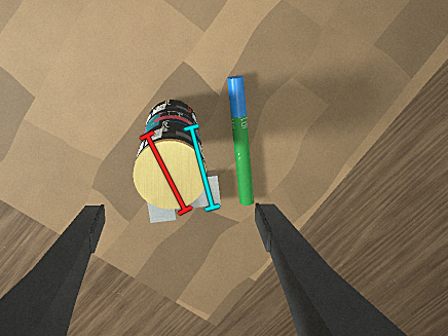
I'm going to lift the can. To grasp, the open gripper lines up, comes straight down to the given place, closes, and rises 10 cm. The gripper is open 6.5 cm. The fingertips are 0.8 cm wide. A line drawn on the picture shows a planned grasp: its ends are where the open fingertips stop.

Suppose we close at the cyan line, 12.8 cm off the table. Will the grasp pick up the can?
No.
